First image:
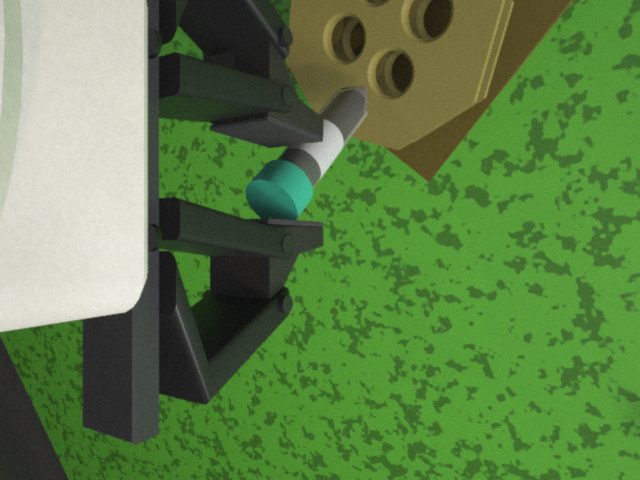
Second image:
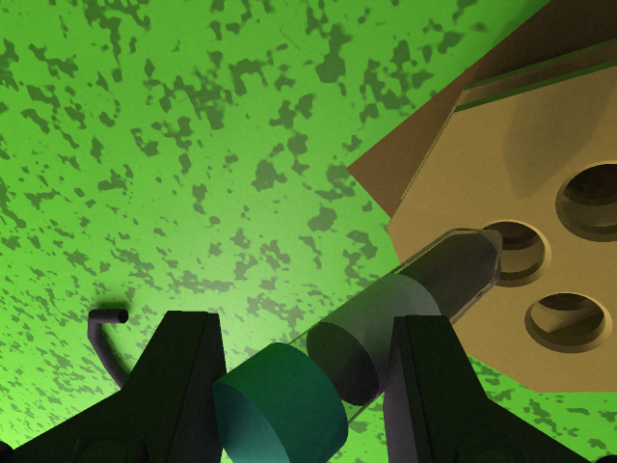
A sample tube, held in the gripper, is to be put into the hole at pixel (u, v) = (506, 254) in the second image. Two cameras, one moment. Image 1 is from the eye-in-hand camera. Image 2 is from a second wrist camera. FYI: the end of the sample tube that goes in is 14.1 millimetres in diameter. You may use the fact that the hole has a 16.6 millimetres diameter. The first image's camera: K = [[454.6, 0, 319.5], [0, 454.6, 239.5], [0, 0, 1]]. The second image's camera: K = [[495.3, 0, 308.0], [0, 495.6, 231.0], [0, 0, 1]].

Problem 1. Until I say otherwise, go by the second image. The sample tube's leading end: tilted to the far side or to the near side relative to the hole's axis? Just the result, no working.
Far side
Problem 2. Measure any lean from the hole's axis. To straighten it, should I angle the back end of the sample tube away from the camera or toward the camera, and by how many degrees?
Away from the camera, 4.8 degrees
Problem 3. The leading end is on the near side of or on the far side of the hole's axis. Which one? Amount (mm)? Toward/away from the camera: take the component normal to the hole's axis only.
9 mm to the near side
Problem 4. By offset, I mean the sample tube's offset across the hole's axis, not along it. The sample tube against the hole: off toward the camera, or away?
toward the camera
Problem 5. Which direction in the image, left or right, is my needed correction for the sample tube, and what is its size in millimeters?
Right, 3 mm
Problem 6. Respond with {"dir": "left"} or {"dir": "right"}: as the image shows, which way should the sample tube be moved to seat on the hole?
{"dir": "right"}
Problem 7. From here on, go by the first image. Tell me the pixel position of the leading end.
(362,89)
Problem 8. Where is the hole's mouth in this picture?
(390,73)
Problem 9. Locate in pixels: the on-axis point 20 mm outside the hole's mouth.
(368,76)
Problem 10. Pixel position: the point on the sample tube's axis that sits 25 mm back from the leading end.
(336,122)
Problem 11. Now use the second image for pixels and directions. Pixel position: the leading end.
(494,237)
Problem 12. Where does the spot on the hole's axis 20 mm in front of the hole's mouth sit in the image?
(502,306)
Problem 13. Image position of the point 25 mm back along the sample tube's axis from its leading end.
(435,286)
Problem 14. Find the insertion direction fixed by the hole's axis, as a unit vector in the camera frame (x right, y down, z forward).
[0.36, -0.50, 0.79]
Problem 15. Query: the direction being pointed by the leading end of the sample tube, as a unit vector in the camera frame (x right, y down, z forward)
[0.68, -0.36, 0.64]
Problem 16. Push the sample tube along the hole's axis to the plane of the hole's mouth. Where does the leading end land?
(497,220)
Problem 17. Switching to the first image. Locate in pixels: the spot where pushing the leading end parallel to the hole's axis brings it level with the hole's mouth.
(371,88)
